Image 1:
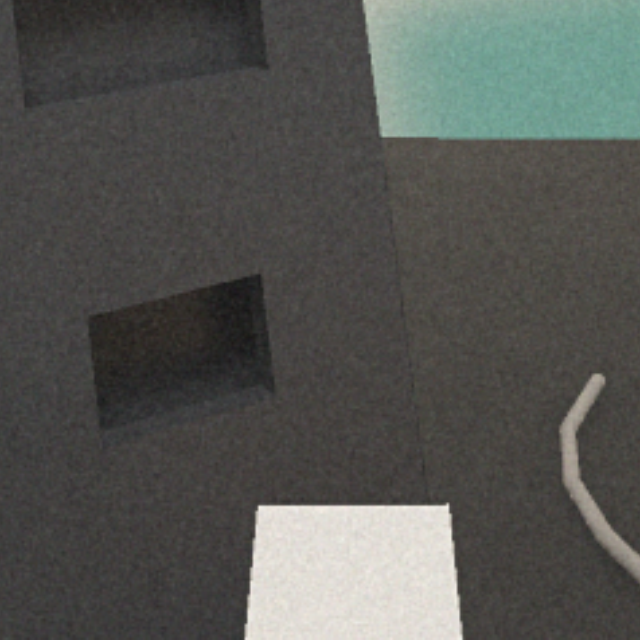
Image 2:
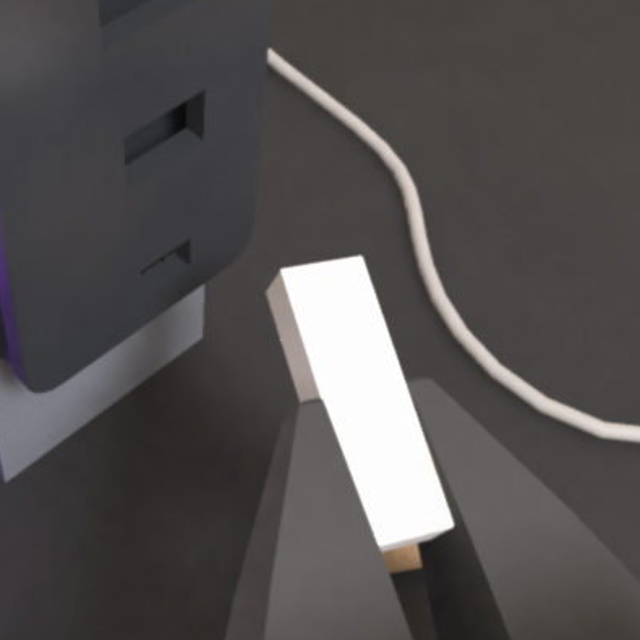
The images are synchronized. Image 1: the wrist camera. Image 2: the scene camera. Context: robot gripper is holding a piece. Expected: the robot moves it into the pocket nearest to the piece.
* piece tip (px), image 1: (353, 553)
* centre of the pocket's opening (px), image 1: (184, 358)
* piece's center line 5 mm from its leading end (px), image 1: (353, 604)
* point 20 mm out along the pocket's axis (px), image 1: (249, 415)
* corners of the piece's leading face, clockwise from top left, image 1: (258, 504), (448, 502), (446, 602), (260, 603)
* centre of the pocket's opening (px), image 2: (165, 139)
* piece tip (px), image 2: (313, 273)
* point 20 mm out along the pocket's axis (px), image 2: (244, 203)
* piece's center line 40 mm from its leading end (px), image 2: (386, 498)
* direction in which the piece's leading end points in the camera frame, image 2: [-0.28, -0.91, 0.32]
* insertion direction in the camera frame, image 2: [-0.70, -0.59, 0.41]
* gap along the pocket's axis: 35.0 mm
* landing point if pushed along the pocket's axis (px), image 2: (175, 161)
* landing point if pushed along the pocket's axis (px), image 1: (215, 421)
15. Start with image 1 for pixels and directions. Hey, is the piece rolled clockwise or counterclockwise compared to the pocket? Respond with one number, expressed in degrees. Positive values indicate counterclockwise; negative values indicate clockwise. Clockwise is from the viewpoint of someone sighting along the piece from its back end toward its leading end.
-3.8
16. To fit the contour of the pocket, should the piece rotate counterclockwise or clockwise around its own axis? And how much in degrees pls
counterclockwise, 3.8°
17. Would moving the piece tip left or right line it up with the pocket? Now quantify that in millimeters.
left, 3.4 mm
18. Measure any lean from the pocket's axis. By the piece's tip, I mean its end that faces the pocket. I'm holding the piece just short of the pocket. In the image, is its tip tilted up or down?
Up
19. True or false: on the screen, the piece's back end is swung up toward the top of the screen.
False
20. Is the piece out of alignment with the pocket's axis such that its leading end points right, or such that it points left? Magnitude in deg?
right, 22.4°
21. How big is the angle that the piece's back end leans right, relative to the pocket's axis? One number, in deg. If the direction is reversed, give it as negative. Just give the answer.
-22.4
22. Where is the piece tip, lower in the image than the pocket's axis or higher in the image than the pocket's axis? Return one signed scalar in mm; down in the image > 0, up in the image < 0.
6.6
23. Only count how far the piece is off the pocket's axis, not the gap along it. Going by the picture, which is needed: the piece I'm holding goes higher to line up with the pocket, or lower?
higher
